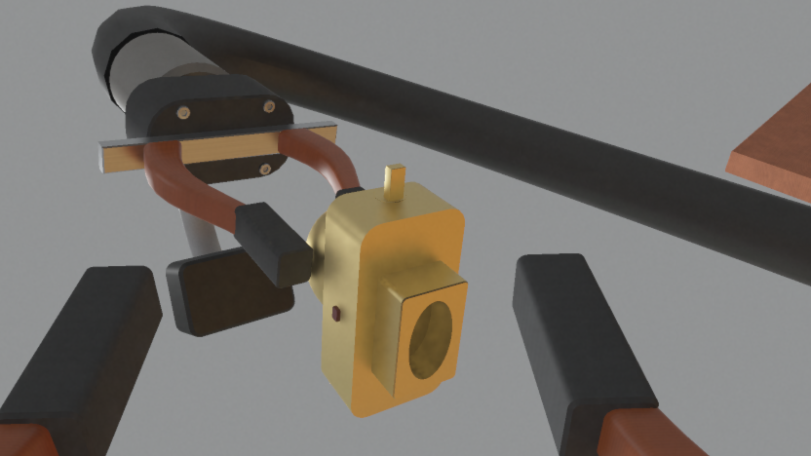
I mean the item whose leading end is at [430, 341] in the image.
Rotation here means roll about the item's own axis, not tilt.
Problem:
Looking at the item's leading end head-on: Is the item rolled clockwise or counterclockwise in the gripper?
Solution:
counterclockwise
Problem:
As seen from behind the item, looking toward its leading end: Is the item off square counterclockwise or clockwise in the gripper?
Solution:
clockwise
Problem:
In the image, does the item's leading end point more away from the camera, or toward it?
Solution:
toward
